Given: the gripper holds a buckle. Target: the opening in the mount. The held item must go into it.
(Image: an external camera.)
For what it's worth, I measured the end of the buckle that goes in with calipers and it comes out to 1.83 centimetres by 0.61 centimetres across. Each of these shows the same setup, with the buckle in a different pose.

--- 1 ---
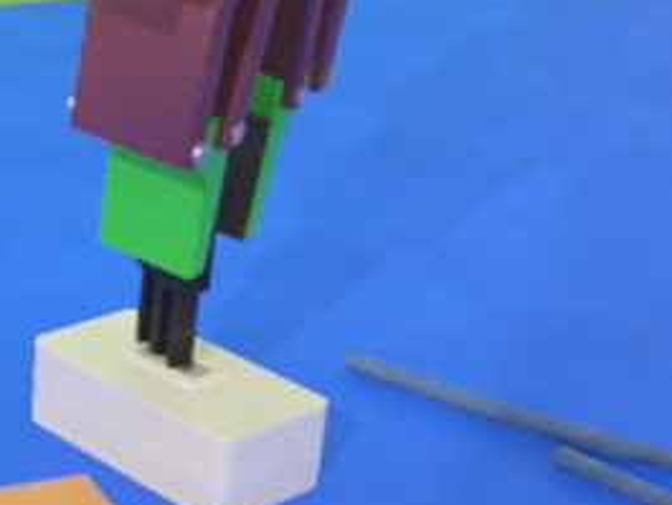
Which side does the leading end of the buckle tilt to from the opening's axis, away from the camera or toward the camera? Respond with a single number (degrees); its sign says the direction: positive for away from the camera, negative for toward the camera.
1
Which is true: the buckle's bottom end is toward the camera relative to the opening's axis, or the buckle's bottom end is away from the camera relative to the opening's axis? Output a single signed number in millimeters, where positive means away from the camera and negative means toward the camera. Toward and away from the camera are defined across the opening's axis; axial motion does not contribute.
2.9
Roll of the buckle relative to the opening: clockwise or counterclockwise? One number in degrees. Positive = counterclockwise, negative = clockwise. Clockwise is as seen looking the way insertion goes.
-14
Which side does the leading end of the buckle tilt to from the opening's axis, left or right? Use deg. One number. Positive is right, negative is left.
-1
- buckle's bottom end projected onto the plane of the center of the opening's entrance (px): [162, 354]
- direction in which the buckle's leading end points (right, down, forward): [-0.06, 0.85, 0.52]

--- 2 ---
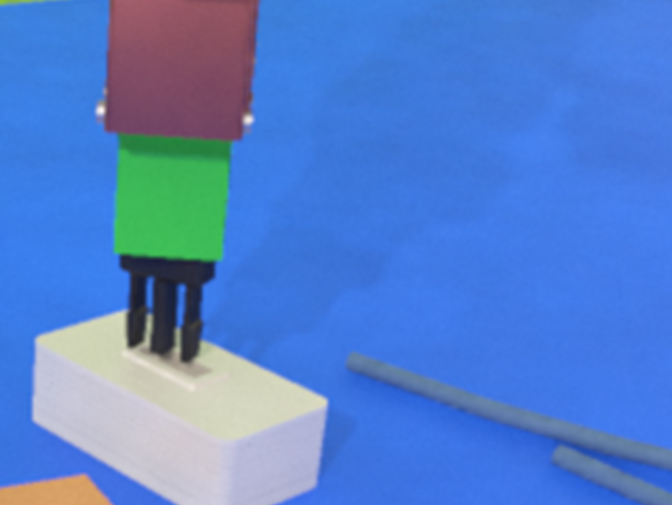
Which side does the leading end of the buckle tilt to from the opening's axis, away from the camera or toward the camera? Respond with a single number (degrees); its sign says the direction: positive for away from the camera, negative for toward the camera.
-1
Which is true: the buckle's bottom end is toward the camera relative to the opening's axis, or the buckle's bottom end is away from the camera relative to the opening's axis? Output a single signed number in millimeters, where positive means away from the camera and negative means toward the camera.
3.6
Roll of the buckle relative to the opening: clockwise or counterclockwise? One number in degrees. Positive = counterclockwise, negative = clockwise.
17
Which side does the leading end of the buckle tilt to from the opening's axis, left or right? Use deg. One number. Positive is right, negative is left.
2
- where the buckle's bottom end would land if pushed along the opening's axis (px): [162, 353]
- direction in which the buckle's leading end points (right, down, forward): [-0.02, 0.87, 0.49]

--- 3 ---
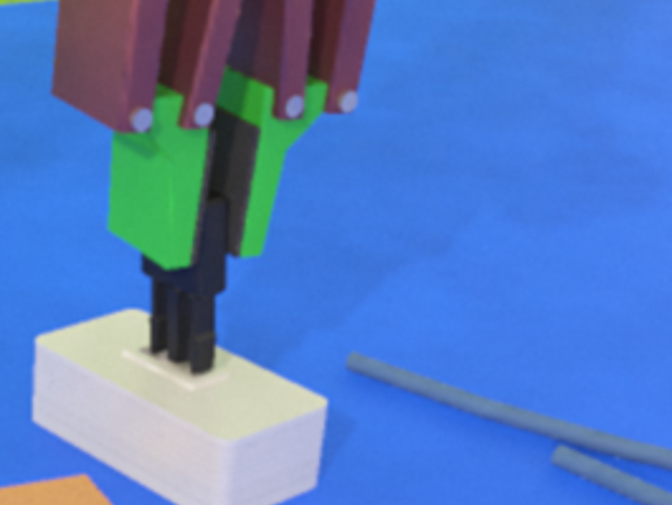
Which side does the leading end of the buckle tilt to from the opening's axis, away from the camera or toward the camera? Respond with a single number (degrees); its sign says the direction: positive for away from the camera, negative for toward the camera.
0
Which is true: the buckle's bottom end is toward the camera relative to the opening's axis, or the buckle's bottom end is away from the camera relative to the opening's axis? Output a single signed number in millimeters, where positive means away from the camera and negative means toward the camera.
-1.3
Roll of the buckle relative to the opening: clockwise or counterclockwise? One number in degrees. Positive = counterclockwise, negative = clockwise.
-5
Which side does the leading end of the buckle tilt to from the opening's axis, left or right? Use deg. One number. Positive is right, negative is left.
4
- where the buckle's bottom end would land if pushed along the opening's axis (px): [181, 363]
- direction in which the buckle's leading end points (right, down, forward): [0.02, 0.87, 0.49]

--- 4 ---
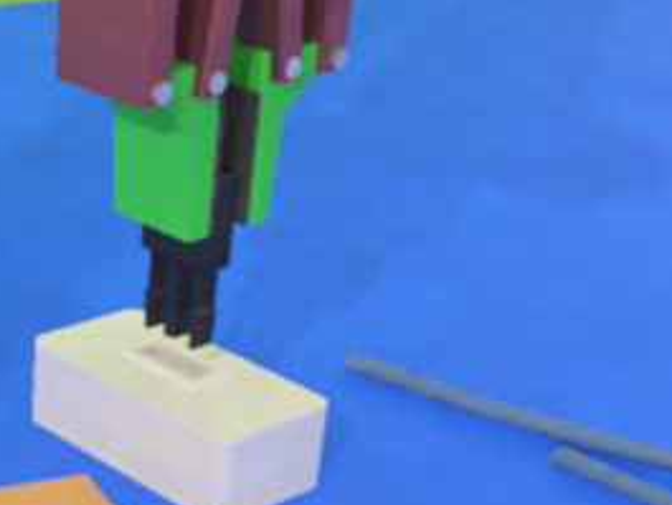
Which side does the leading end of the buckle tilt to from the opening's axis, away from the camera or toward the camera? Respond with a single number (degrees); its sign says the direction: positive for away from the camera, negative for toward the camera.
0
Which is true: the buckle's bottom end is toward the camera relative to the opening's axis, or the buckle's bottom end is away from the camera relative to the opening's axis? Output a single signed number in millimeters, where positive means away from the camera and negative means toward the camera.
0.0
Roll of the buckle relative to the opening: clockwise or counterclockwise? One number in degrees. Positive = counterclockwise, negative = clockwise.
0
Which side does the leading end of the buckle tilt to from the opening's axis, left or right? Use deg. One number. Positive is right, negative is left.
0
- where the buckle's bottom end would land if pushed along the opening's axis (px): [175, 360]
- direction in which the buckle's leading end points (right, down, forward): [-0.04, 0.86, 0.50]

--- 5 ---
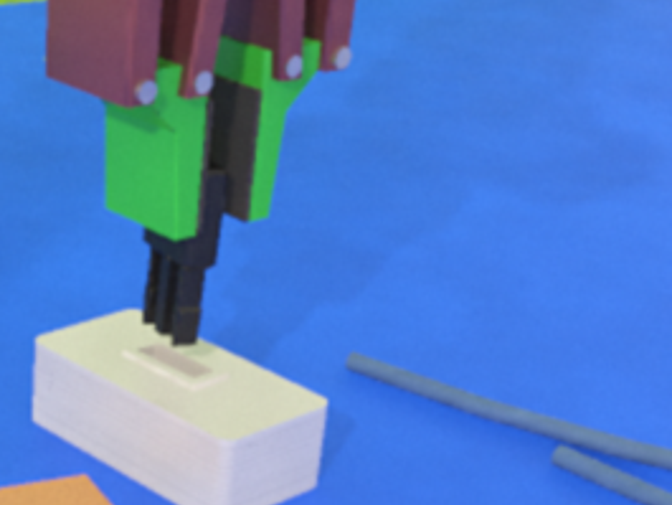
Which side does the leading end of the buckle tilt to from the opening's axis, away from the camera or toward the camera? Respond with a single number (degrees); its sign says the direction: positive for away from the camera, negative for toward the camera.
-4
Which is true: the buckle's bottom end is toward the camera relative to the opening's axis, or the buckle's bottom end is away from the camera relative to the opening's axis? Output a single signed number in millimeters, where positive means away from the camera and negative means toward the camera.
2.1
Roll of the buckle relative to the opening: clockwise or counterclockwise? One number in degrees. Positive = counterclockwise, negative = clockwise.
-16
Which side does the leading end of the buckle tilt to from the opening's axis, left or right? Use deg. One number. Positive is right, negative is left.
-2
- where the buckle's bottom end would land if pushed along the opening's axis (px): [166, 356]
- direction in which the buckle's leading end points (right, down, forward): [-0.09, 0.89, 0.44]

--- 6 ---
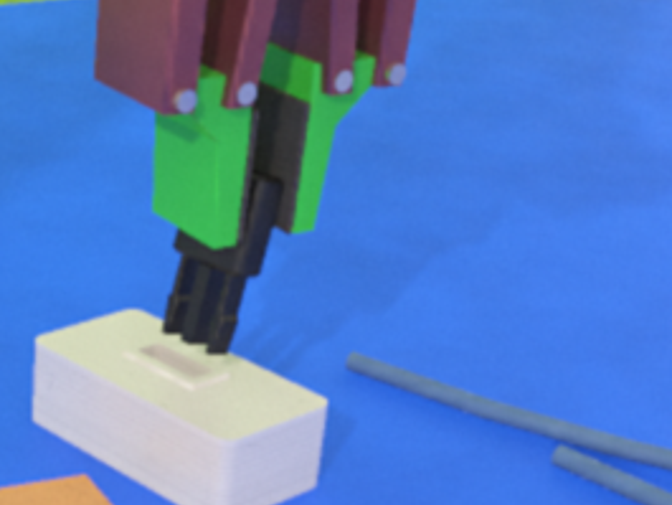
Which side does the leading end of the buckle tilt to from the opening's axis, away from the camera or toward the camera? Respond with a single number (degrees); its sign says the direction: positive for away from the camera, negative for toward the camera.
-11
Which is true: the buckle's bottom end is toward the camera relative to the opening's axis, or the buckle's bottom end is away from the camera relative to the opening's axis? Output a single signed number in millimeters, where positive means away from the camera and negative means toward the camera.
-1.8
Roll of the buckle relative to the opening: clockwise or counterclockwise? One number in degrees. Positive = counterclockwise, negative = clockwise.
-1
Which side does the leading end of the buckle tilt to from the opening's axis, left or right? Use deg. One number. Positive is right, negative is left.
-9
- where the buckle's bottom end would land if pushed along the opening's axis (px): [191, 364]
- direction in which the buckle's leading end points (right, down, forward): [-0.22, 0.92, 0.33]

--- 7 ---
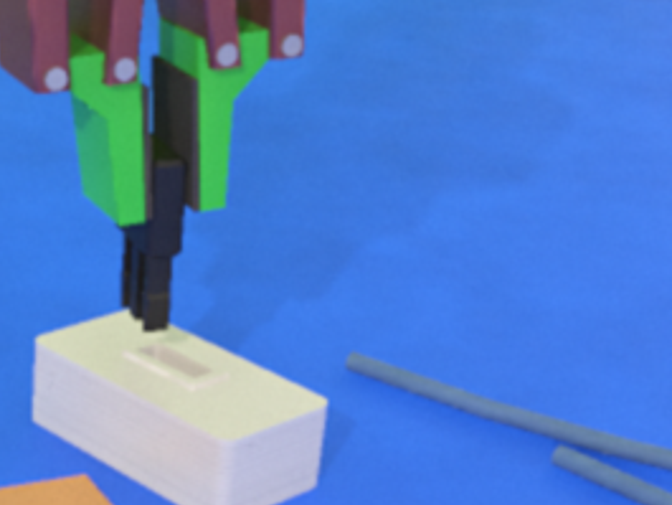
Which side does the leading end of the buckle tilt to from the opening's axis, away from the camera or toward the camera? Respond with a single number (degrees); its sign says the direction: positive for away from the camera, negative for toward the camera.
1
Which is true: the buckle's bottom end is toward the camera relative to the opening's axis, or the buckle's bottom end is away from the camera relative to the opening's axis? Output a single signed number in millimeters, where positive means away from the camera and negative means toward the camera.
7.9
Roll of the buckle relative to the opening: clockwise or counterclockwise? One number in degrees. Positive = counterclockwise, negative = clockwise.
-21
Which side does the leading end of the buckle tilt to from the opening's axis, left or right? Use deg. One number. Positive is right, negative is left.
1
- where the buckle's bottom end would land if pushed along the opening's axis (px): [142, 344]
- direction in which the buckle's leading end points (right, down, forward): [-0.02, 0.86, 0.51]

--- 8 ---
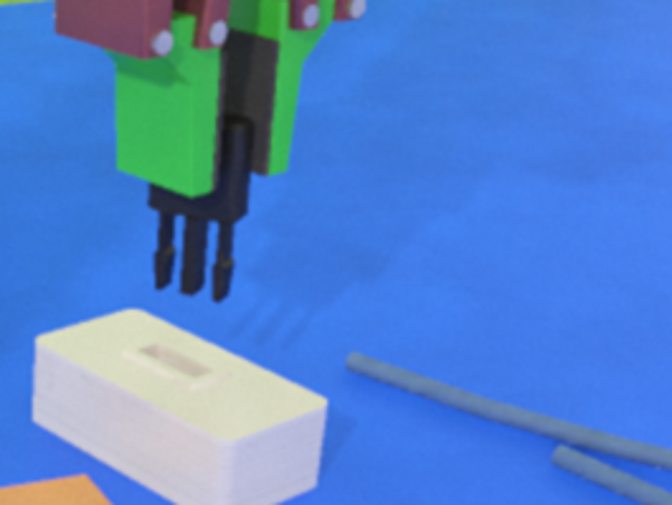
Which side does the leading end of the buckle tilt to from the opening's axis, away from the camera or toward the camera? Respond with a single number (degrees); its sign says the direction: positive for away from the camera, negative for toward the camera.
0
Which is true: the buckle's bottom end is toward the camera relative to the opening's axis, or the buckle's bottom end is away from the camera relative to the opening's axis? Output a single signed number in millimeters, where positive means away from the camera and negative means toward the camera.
4.5
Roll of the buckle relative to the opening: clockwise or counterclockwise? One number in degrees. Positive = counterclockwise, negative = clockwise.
21
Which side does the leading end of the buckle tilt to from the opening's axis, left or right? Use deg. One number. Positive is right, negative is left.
1
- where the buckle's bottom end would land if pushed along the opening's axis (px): [186, 353]
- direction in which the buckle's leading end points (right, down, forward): [-0.02, 0.87, 0.49]
